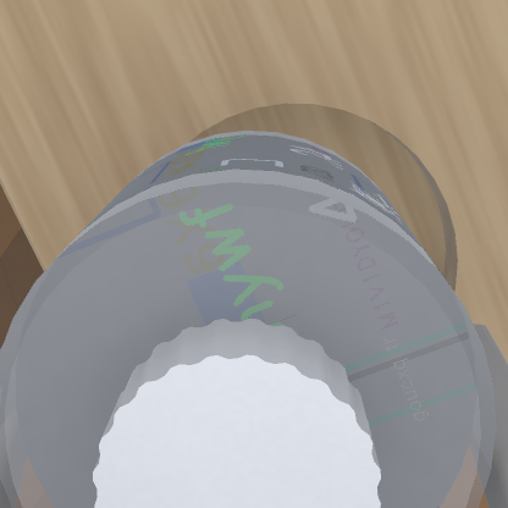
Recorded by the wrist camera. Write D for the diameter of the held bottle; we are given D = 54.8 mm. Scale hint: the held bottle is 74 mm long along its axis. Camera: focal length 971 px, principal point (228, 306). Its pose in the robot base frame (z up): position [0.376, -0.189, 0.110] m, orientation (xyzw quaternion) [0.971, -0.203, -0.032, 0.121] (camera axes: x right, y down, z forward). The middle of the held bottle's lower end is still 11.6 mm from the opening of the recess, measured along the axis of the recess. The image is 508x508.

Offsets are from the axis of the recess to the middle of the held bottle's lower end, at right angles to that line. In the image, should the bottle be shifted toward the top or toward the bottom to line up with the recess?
Toward the top

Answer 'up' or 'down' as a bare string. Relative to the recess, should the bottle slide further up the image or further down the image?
up

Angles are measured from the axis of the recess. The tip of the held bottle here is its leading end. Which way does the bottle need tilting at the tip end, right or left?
Left

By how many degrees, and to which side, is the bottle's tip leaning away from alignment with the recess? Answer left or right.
2 degrees, right

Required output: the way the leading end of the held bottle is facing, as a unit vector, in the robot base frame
[0.04, 0.00, -1.00]

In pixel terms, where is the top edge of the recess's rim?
(296, 103)

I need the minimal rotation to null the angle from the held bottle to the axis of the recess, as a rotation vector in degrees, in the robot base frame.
[0, 2, 0]

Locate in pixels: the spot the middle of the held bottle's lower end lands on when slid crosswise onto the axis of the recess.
(296, 285)

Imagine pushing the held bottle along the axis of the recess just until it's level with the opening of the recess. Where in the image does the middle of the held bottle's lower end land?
(251, 279)

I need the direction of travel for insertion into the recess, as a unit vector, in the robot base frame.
[0.00, 0.00, -1.00]

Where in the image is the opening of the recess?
(293, 270)

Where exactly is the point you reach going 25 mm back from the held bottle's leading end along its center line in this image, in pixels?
(248, 339)

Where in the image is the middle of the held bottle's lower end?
(251, 294)

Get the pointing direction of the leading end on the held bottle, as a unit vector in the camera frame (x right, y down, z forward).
[0.04, -0.27, 0.96]

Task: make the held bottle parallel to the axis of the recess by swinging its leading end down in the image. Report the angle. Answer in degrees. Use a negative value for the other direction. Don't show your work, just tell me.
1

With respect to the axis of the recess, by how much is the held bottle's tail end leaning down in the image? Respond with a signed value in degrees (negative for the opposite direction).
1

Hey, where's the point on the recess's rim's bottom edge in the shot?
(290, 423)

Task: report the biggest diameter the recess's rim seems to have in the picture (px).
328

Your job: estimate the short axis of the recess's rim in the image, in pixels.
317

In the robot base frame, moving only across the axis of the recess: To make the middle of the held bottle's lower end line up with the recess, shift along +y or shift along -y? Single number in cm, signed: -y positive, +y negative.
0.15

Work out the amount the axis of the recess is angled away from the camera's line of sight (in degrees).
13
